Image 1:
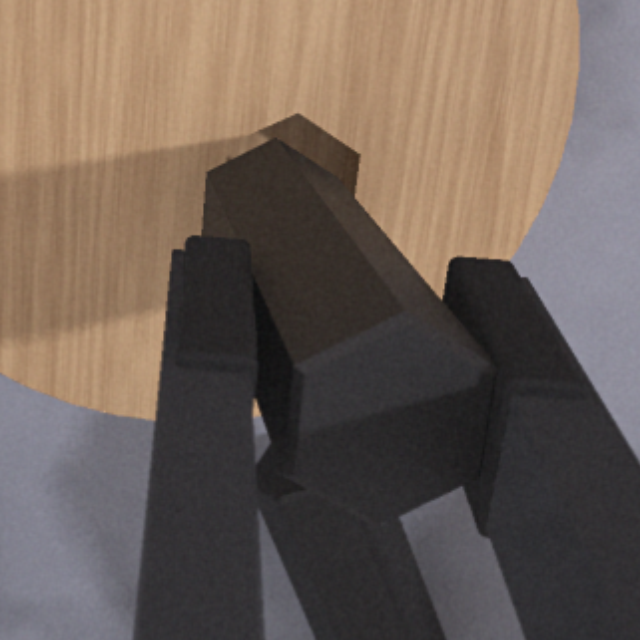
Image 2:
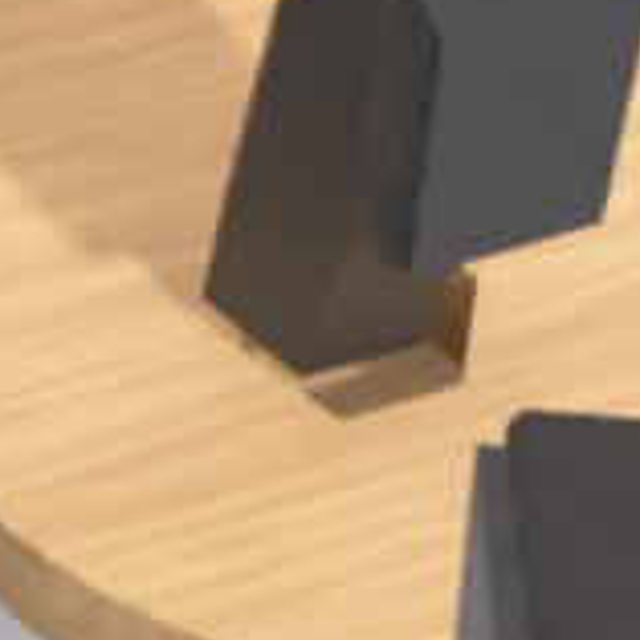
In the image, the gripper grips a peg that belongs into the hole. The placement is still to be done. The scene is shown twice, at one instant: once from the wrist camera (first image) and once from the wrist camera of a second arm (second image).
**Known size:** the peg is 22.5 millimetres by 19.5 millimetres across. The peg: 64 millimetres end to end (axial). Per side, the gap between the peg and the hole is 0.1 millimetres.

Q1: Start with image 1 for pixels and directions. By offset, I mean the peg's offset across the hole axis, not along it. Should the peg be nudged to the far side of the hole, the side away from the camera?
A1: No
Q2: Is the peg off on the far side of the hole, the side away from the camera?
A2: Yes
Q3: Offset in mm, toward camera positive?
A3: -2.0 mm
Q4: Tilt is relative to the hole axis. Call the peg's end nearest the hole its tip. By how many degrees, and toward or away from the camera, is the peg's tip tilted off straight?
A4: 2 degrees, away from the camera.
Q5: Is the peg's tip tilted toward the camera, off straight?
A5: No.
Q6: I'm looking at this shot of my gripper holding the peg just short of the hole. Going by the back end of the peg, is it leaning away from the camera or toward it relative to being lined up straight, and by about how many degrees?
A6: Toward the camera, 2°
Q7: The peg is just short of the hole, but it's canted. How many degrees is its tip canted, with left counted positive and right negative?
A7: +8°
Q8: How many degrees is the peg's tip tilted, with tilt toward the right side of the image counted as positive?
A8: -8°
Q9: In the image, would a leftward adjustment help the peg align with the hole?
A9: No
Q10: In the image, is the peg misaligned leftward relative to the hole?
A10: Yes
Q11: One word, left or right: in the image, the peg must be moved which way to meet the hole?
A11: right
